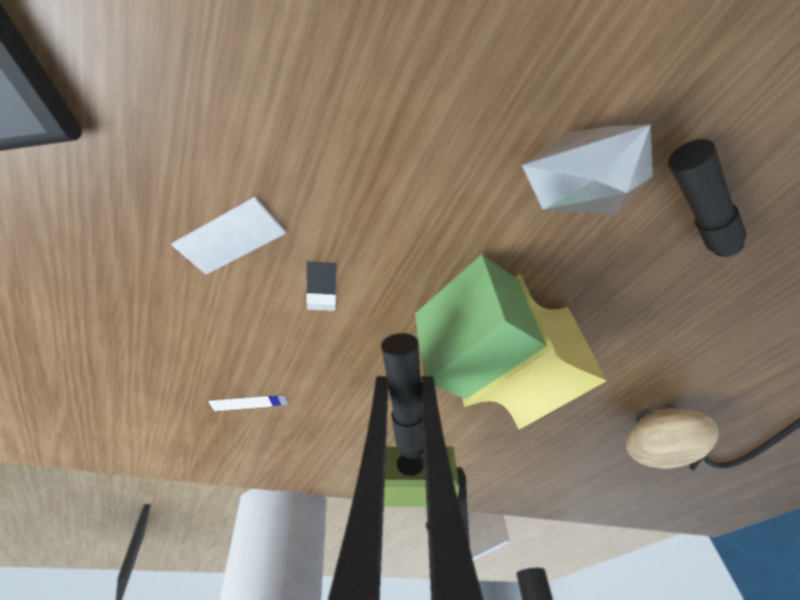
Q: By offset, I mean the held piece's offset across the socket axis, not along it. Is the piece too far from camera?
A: Yes
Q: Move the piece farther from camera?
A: No
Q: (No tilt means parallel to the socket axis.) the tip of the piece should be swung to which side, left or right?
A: left
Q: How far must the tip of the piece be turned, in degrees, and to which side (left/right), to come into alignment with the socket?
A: 5 degrees, left
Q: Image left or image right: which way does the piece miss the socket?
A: Image right
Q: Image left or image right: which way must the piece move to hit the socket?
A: Image left
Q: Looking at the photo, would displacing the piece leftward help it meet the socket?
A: Yes
